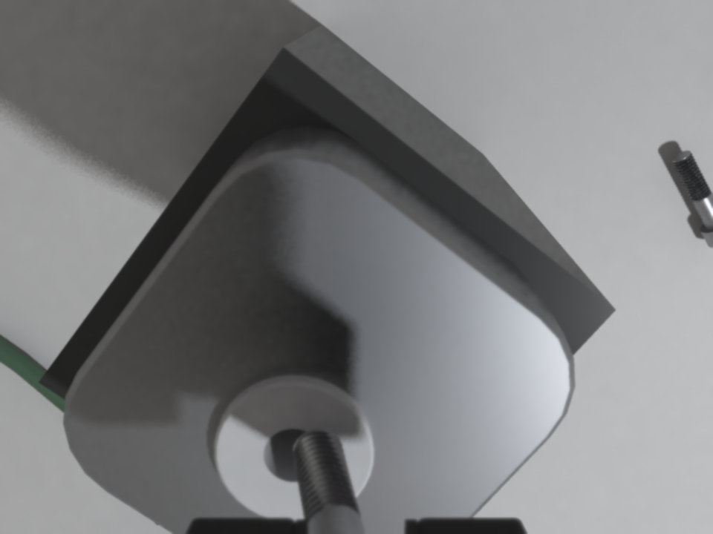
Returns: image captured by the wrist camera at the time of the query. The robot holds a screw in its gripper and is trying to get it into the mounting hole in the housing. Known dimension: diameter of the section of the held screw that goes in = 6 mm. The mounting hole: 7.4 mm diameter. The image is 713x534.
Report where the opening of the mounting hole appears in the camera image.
[293, 455]
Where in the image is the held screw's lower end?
[317, 448]
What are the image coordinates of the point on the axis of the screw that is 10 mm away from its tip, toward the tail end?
[329, 503]
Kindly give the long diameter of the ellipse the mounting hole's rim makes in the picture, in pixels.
61
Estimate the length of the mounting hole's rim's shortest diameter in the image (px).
53
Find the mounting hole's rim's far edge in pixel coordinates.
[290, 482]
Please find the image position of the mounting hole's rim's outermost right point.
[323, 459]
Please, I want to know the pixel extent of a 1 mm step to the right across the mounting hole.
8.3
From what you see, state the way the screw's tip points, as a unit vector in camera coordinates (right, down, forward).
[-0.17, -0.39, 0.90]
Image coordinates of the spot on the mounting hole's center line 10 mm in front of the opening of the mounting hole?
[287, 503]
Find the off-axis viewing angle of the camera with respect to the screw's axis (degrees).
36.5
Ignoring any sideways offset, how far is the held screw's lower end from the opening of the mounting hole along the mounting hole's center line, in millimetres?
2 mm
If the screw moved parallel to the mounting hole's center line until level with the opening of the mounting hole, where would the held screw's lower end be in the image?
[317, 440]
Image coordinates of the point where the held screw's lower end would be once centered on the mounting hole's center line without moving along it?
[292, 463]
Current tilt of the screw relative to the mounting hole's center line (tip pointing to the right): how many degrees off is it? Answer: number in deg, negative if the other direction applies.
-10.6
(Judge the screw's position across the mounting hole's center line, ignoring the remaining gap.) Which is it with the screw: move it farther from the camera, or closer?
Move it farther from the camera, 2 mm.
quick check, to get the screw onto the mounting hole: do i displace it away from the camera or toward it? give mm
away from the camera, 2 mm
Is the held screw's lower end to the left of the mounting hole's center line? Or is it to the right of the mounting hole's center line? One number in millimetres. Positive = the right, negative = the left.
3
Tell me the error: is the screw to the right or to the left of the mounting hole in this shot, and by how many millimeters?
To the right, 3 millimeters
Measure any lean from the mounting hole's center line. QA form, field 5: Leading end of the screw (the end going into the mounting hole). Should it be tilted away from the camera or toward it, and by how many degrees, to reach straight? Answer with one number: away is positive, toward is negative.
4.4°
